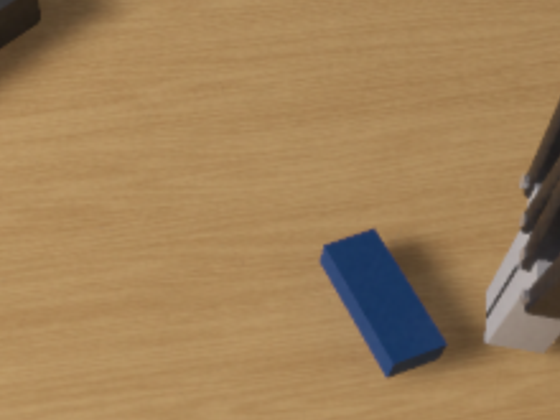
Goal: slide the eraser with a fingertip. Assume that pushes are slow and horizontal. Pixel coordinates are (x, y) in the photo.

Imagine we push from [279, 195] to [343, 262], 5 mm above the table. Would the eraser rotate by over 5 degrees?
No
